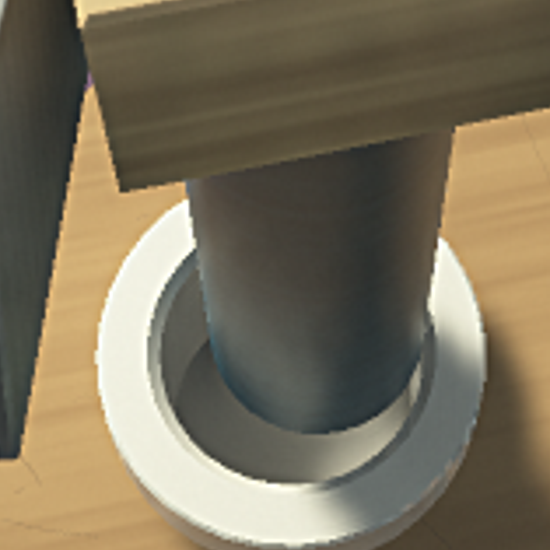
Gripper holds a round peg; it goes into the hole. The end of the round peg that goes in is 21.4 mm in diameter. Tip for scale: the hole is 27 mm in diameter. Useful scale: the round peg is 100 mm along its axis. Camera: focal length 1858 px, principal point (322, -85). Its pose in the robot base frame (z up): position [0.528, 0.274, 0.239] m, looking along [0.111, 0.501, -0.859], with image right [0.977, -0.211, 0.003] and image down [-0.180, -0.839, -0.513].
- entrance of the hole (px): (291, 347)
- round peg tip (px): (317, 327)
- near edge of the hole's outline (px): (293, 481)
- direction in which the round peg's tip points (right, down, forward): [0.00, 0.51, 0.86]
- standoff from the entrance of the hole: 4.3 mm
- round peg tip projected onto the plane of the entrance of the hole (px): (317, 341)
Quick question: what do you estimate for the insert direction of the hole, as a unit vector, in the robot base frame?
[0.00, 0.00, -1.00]
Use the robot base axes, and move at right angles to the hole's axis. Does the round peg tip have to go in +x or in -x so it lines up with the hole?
-x
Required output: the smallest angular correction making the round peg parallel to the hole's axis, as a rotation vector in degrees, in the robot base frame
[0, 0, 0]
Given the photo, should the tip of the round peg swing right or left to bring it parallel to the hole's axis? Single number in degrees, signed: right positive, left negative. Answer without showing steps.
0
